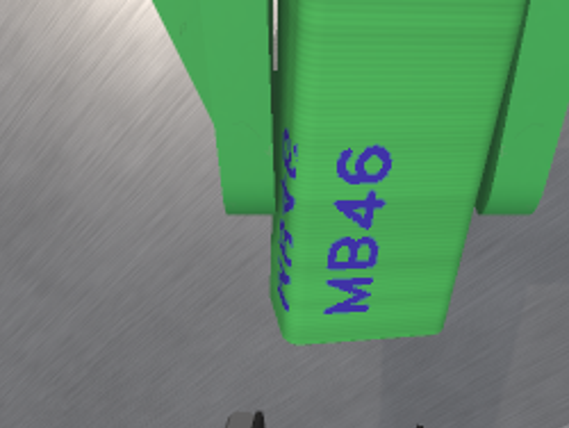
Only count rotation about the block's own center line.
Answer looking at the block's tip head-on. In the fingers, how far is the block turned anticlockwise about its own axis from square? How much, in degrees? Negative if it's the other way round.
-12
